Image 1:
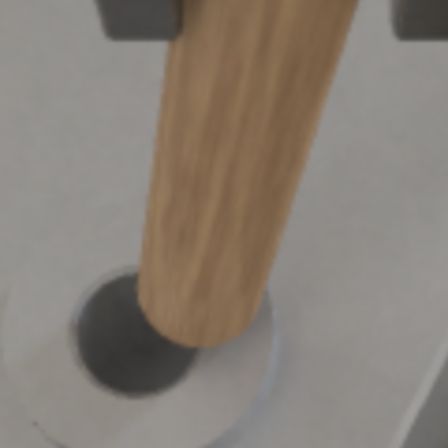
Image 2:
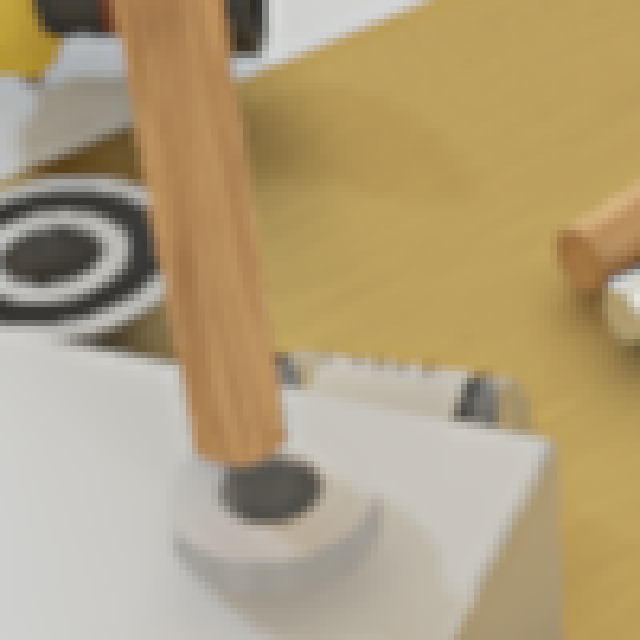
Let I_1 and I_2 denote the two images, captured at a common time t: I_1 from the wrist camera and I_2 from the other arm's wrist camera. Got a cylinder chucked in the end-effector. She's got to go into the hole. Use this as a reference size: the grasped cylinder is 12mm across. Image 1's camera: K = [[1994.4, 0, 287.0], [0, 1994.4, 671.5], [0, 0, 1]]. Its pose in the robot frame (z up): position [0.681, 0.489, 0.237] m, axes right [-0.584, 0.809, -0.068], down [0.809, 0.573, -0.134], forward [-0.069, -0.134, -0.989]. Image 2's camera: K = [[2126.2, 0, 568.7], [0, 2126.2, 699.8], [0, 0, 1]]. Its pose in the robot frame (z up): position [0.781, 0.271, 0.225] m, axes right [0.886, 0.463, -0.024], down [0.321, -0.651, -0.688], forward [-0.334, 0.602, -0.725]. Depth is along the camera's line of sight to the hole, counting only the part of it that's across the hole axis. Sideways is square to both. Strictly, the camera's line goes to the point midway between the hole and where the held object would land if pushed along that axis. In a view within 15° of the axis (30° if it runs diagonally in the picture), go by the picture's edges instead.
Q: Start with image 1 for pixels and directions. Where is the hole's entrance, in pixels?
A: [137, 331]
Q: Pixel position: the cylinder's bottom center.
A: [199, 287]
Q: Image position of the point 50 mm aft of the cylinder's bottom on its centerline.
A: [251, 58]
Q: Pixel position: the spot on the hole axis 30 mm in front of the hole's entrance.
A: [85, 221]
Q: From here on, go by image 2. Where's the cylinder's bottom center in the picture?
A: [240, 440]
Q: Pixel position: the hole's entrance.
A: [271, 489]
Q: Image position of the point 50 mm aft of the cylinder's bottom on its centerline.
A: [176, 51]
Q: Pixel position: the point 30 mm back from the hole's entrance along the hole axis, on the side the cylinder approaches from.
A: [238, 292]
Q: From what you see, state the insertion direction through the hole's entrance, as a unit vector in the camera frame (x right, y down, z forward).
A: [0.02, 0.69, 0.73]
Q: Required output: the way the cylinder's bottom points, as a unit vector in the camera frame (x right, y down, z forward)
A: [0.05, 0.81, 0.59]
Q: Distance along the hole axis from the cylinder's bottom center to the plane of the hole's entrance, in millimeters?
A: 3.2 mm
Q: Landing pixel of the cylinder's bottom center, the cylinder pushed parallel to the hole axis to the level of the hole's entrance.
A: [243, 459]
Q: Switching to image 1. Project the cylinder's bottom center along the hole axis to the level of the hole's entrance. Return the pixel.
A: [203, 297]
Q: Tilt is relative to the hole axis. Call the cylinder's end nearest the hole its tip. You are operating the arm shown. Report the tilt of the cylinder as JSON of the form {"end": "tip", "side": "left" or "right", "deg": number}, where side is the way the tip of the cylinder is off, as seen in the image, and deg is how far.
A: {"end": "tip", "side": "left", "deg": 10}
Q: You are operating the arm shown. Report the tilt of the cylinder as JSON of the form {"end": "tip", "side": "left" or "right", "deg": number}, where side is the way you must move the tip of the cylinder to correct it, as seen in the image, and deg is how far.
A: {"end": "tip", "side": "right", "deg": 10}
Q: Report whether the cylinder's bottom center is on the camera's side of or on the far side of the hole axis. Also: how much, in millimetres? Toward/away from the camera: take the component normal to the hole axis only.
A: far side, 0.6 mm
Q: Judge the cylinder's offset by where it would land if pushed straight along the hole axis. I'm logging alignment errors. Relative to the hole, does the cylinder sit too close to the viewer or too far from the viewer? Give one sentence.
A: It sits too far from the viewer.
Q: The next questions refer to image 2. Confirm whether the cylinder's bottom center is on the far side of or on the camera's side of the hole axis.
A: far side
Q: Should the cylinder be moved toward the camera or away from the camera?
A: toward the camera
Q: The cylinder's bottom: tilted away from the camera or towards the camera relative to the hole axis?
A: towards
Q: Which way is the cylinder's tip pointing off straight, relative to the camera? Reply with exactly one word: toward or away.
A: toward
